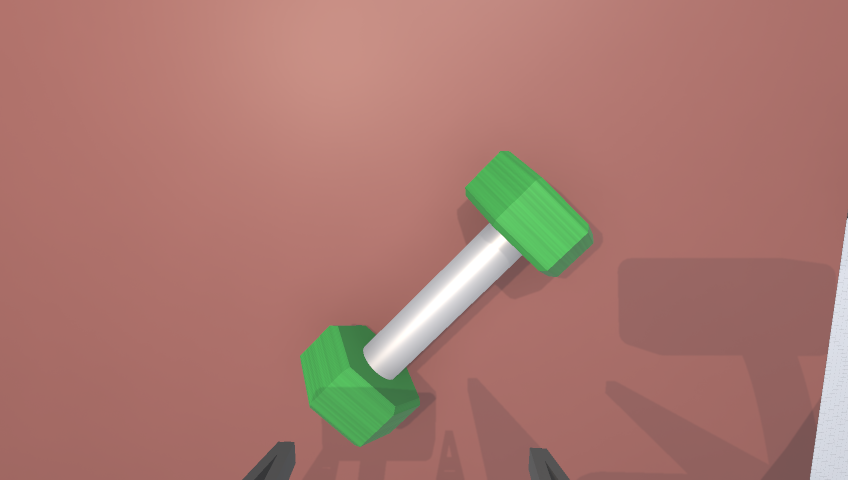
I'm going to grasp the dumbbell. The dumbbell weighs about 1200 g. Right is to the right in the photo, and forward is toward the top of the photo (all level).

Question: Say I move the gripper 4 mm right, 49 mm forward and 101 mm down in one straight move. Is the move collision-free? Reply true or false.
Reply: true

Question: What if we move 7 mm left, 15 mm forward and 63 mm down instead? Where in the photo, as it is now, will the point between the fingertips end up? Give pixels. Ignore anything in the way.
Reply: [400, 311]

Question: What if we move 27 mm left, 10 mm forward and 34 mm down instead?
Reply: [333, 357]
